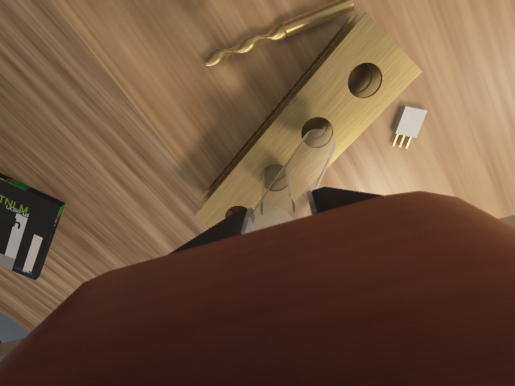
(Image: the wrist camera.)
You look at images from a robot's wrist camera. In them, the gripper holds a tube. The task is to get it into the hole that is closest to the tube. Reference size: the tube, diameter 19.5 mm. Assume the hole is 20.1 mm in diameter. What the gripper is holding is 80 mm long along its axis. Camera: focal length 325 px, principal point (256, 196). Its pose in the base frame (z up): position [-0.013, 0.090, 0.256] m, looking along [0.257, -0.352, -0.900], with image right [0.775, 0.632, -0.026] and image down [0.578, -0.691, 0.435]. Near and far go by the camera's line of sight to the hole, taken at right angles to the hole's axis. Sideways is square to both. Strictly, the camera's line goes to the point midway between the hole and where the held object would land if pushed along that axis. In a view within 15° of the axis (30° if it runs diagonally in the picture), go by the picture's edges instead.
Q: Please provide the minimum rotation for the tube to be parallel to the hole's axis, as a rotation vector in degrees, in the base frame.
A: [-19, 11, 0]
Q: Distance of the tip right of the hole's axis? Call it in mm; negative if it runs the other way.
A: -2.2
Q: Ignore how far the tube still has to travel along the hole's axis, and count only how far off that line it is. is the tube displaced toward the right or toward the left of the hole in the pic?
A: toward the left
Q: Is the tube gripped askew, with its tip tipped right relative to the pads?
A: yes
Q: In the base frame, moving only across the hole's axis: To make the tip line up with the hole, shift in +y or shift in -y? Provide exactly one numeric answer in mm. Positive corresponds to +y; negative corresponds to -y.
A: 2.0
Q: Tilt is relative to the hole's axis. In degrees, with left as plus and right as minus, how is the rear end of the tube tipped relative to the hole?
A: +22°
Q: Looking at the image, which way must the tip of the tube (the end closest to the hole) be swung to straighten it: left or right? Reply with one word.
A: left
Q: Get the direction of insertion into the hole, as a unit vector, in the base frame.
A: [0.00, 0.00, -1.00]
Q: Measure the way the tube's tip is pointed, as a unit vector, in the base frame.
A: [0.19, 0.32, -0.93]
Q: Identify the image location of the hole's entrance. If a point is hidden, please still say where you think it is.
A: (317, 132)
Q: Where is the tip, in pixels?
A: (318, 144)
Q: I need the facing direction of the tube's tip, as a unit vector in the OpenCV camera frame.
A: [0.37, -0.52, 0.77]
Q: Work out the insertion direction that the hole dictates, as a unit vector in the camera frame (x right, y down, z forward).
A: [0.03, -0.43, 0.90]
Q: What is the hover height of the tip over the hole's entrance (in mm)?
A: 21.9 mm
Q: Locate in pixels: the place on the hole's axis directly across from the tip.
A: (322, 142)
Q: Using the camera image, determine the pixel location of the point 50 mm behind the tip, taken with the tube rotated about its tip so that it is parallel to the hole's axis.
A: (335, 177)
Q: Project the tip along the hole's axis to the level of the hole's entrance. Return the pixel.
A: (313, 134)
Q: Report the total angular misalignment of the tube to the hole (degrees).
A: 22°
